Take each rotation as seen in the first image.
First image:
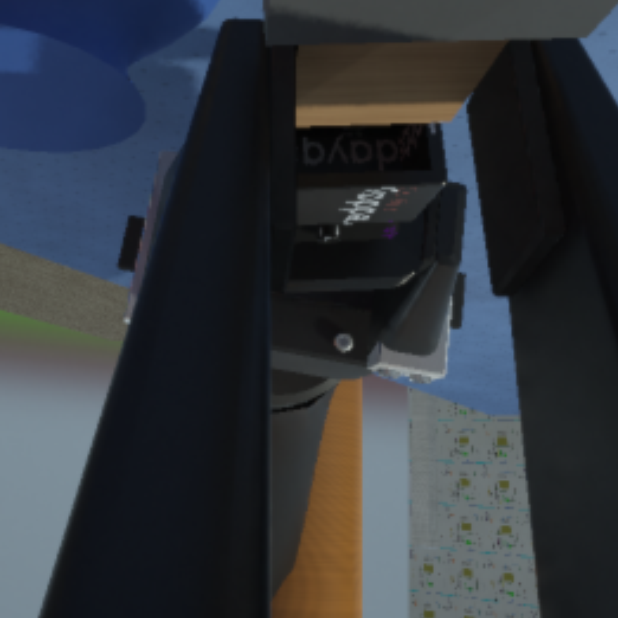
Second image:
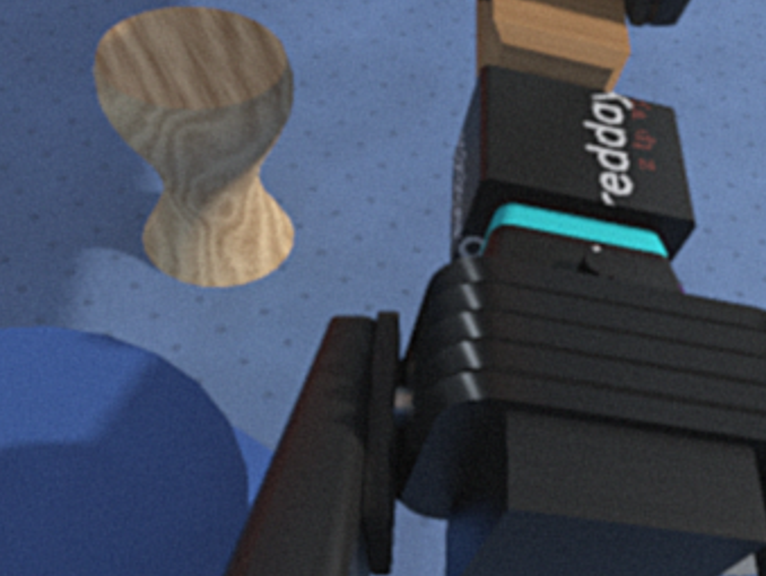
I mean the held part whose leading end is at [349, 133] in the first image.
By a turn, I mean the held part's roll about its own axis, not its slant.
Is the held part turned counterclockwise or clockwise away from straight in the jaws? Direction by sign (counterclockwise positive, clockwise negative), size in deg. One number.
+12
